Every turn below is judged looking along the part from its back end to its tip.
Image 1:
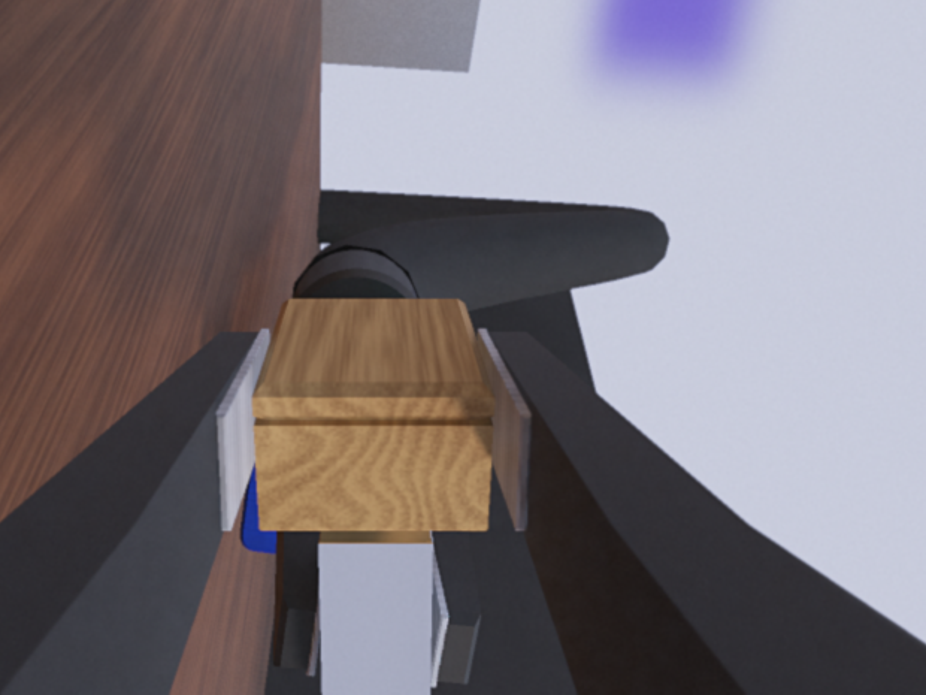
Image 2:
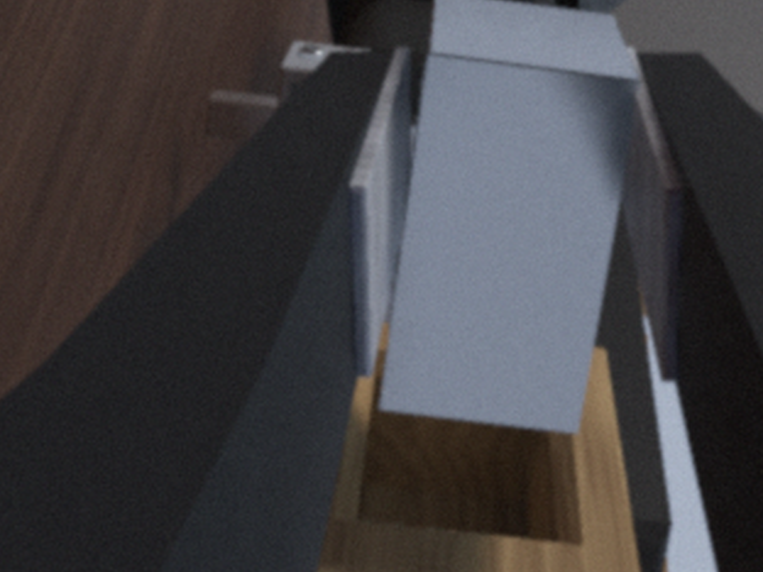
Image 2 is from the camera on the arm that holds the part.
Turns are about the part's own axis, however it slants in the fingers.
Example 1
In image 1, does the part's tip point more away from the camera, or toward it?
toward
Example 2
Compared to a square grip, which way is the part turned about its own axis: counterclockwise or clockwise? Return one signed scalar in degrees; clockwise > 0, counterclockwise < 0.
-2
